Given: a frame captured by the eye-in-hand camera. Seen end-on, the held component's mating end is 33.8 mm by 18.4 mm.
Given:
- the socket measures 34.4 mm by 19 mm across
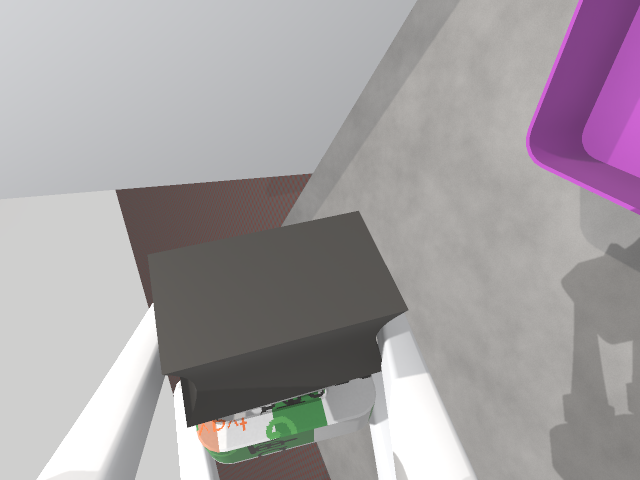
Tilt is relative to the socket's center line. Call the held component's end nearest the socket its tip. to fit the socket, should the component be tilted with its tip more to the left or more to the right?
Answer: right
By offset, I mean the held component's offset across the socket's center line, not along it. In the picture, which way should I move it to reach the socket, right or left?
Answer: left
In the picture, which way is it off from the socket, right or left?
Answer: right
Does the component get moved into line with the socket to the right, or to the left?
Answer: left
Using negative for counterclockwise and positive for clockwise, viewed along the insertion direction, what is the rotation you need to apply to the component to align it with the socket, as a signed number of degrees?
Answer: +4°
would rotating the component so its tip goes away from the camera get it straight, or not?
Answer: yes
